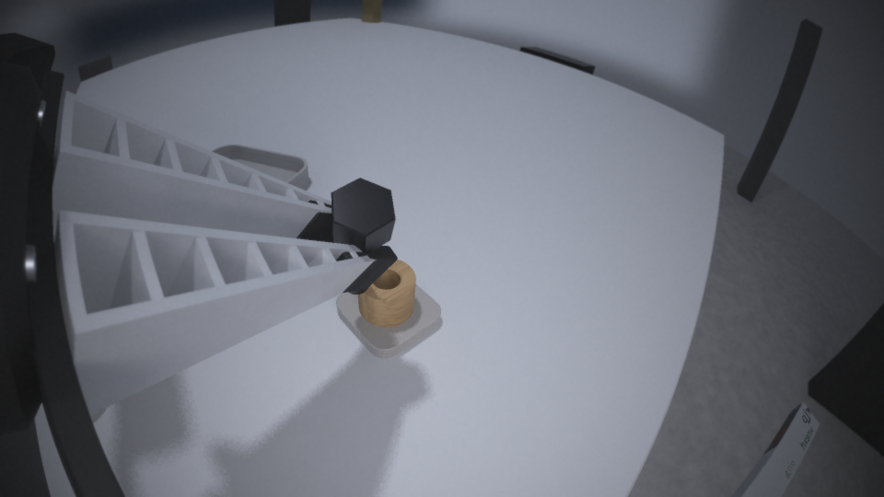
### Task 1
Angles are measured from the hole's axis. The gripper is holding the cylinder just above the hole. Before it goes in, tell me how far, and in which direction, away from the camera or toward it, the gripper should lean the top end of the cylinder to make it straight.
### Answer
21 degrees, away from the camera

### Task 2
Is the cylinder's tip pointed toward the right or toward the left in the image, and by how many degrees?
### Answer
Toward the left, 5°

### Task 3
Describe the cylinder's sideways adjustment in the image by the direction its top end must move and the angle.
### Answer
Left, 5°

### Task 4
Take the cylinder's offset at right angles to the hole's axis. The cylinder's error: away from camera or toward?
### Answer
Toward the camera.

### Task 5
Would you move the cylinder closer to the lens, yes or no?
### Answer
No

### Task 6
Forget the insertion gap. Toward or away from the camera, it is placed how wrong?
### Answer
Too much toward the camera

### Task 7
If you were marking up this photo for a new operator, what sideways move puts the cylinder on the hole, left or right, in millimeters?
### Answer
Right, 14.3 mm

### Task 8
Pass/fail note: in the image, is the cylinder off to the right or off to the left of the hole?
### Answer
Off to the left
